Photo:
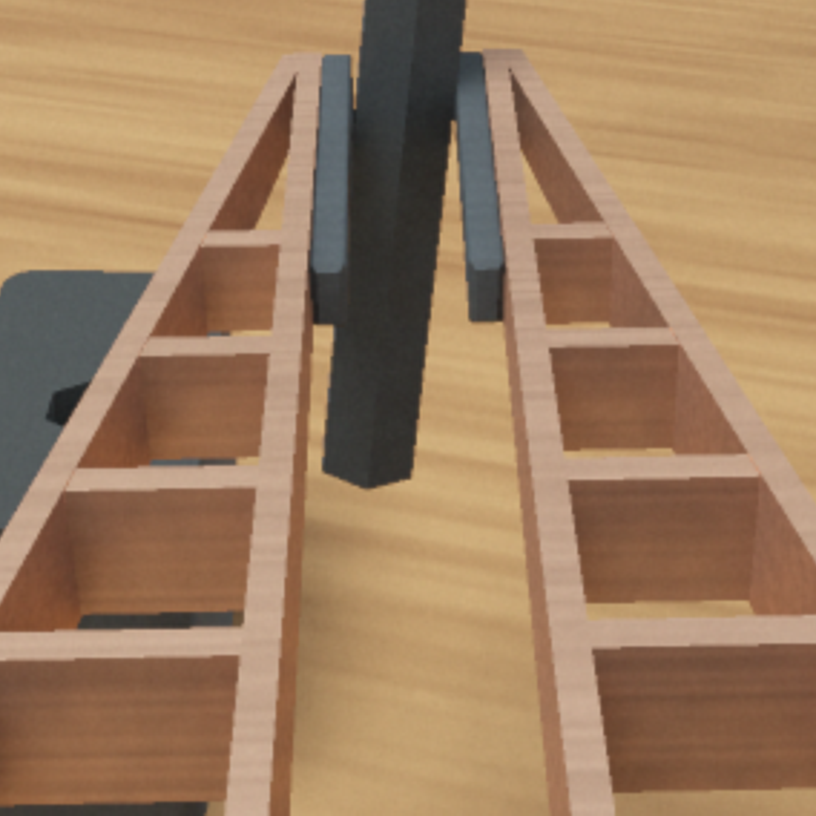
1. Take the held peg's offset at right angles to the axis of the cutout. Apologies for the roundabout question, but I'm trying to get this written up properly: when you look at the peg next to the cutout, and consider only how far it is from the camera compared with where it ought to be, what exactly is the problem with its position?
It's too close to the camera
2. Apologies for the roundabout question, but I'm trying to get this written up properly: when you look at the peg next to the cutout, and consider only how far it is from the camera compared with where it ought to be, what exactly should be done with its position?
Move it farther from the camera
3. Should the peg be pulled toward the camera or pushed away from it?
pushed
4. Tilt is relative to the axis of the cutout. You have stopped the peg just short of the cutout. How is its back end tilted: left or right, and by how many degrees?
Right, 6°
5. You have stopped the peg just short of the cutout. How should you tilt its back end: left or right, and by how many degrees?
Left, 6°
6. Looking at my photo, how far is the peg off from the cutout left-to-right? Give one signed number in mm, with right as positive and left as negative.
+25 mm
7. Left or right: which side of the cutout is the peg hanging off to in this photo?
right
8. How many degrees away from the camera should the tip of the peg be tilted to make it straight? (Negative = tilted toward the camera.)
3°
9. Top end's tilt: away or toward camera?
away
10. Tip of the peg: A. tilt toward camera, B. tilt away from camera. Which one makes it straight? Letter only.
B
